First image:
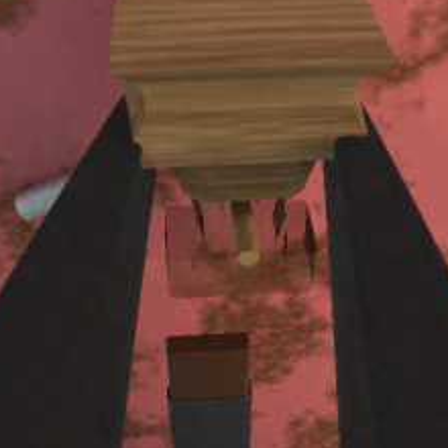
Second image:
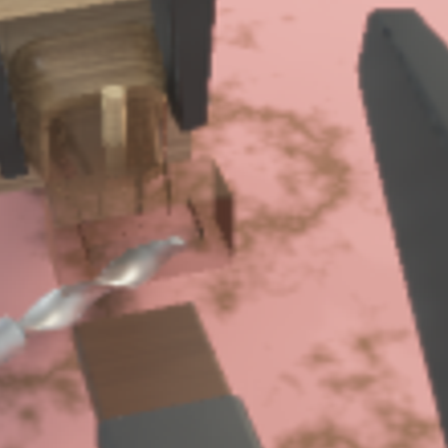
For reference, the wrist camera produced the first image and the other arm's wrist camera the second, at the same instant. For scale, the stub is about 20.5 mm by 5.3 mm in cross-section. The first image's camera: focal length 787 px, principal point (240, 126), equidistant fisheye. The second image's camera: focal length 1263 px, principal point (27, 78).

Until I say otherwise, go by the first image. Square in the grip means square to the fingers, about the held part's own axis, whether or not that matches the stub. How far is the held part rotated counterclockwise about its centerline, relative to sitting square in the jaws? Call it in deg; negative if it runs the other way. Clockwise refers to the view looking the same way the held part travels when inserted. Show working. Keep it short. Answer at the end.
Across its leading end, its midline runs from (168, 271) to (308, 263)
Square in the fingers, that would run from (168, 265) to (309, 269)
So it's rolled about 6° counterclockwise
Answer: +6
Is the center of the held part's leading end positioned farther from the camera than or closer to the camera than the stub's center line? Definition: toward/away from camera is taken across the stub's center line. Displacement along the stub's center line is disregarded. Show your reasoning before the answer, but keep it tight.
The first image: leading end at (238, 267), stub at (207, 342)
The second image: leading end at (147, 247), stub at (133, 324)
Let g be the gap along the axis, d the offset away from the first image's camera, and s the offset to the right in the first image
s ≈ 7.6 mm
In the first image it looks 17.0 mm out along the axis: 0.62 g + 0.78 d - 0.02 s = 17.0
In the second image it looks 11.9 mm out along the axis: 0.72 g - 0.69 d - 0.11 s = 11.9
Solving: g = 22.0 mm, d = 4.5 mm
Answer: farther
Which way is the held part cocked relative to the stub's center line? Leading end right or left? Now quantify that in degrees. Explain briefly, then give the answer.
Leading end at (238, 267)
50 mm back along its center line: (241, 85)
If it were straight, that would be at (240, 84)
The difference has a component of 0.9 px right
At about 5.27 px/mm, that's 0.9 / 5.27 = 0.2 mm
Its tail end leans asin(0.2 / 50) = 0° that way
Answer: 0°
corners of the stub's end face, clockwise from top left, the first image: (165, 336), (248, 331), (250, 348), (166, 353)
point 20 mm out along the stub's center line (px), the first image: (205, 288)
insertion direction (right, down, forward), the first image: [-0.01, 0.81, 0.59]
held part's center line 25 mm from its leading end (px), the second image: (114, 163)
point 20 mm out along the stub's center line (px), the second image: (105, 244)
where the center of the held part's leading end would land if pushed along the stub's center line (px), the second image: (181, 333)
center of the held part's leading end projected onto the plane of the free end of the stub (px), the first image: (238, 328)
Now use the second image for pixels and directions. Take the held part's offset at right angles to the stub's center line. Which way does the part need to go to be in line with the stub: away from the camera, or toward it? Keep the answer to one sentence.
It needs to go toward the camera.
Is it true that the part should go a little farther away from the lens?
No
